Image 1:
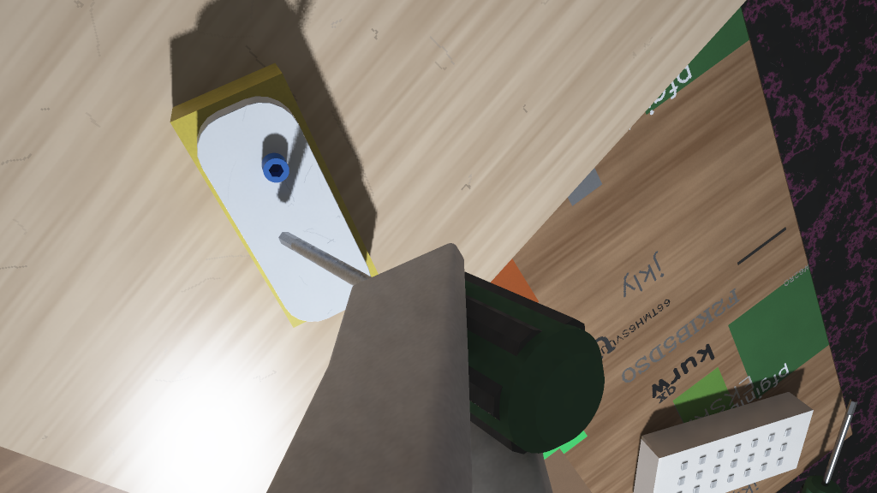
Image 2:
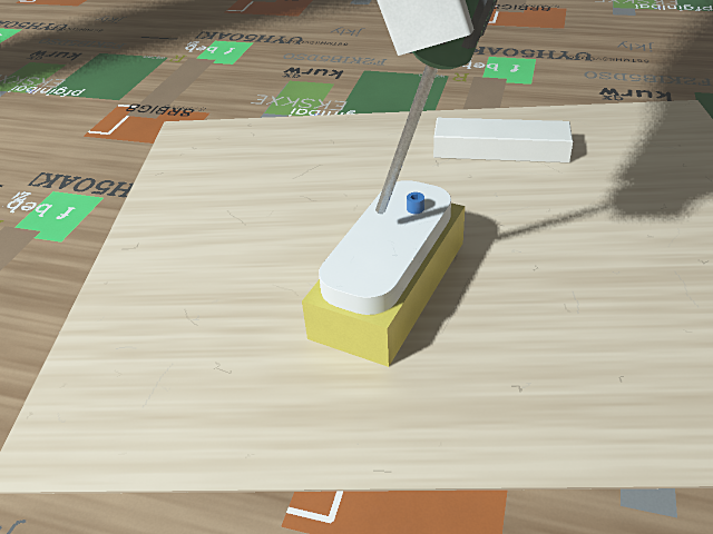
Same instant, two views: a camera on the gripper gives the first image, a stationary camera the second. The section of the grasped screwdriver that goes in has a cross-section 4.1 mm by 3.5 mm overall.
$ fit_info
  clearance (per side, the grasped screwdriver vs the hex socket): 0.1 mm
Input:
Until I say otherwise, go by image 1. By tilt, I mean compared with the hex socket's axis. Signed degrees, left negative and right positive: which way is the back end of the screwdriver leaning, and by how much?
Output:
+17.7°
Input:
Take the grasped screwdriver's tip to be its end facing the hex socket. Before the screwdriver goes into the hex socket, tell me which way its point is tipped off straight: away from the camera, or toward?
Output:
Away
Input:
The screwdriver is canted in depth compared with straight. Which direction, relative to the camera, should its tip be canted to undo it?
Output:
Toward the camera
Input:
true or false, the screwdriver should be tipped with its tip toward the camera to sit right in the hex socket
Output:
true
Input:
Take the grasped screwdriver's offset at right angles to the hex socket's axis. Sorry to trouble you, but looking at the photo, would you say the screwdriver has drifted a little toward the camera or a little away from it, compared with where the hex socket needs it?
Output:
away
